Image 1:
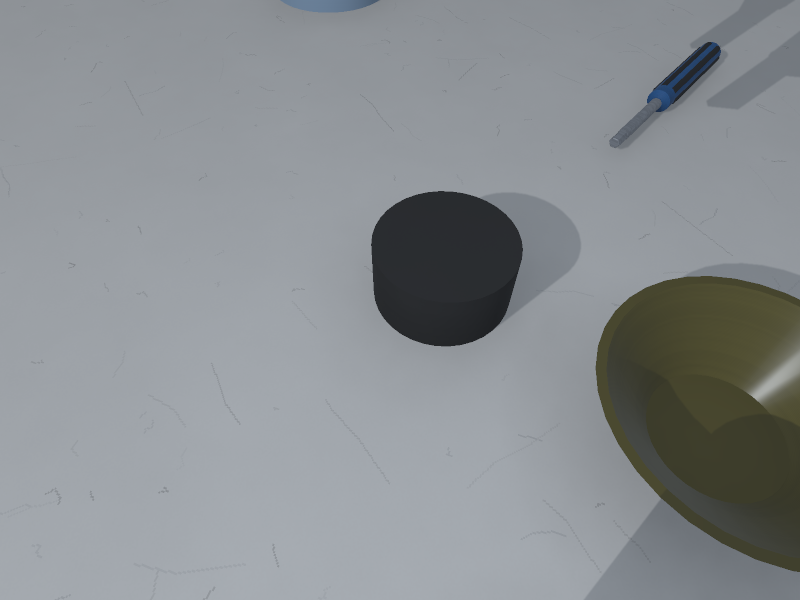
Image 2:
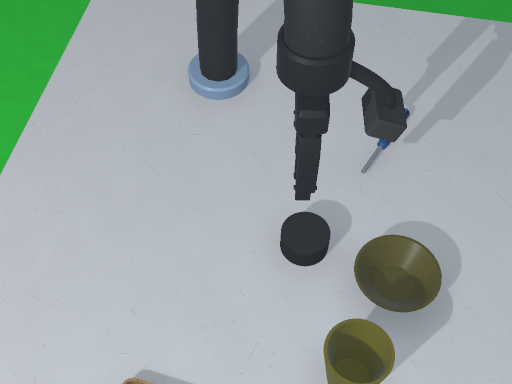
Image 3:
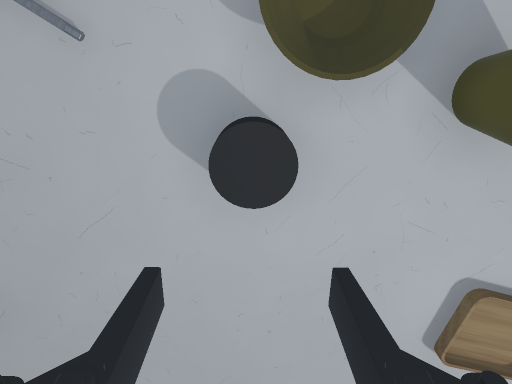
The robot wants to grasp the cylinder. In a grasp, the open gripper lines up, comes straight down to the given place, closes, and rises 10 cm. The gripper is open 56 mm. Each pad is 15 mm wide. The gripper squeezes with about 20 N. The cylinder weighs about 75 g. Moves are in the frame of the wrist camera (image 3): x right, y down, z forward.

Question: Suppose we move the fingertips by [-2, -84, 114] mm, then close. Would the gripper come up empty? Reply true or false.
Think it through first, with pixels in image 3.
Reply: Open fingertips: [208, 116] and [288, 117]
Their height above the table: 6 mm
Way in: clear.
The fingers overlap it by 23 mm from their tips.
They only catch its edge, so the first finger pushes it aside.
Answer: true

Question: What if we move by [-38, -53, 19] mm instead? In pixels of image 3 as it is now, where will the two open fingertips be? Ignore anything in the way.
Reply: [79, 137] and [222, 138]

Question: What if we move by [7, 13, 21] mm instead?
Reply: [195, 303] and [335, 303]

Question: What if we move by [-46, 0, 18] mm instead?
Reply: [59, 273] and [203, 273]

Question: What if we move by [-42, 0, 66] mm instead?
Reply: [121, 249] and [224, 250]

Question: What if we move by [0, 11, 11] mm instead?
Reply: [171, 308] and [323, 307]
